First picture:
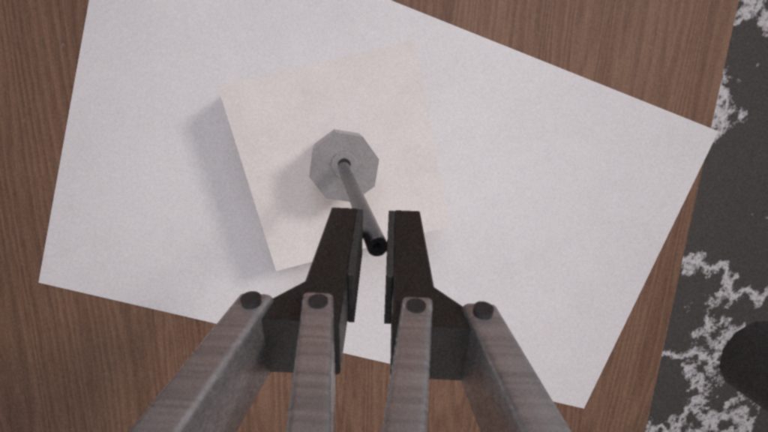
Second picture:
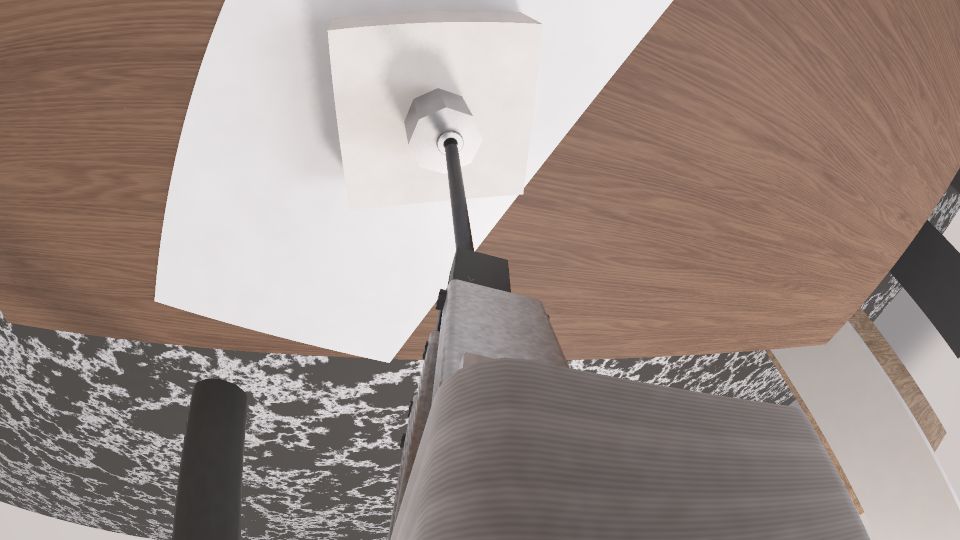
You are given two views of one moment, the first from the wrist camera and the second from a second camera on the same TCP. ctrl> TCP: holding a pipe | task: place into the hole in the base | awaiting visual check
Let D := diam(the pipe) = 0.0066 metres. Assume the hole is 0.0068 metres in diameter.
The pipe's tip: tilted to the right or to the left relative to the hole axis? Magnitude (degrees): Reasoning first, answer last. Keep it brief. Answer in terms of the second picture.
Tip at (451, 149)
50 mm back along its center line: (459, 208)
If it were straight, that would be at (471, 203)
The difference has a component of 13.1 px to the left
At about 2.44 px/mm, that's 13.1 / 2.44 = 5.4 mm
Its rear end leans asin(5.4 / 50) = 6° that way, so its tip points to the right
So: 6° right
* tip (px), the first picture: (343, 168)
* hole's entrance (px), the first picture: (344, 164)
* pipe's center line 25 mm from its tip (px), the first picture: (349, 180)
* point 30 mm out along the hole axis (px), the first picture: (346, 173)
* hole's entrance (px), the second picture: (450, 144)
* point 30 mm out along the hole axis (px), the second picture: (461, 172)
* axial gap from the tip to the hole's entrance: 7.5 mm
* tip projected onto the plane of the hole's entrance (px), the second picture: (449, 143)
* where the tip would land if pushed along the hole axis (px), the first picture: (343, 166)
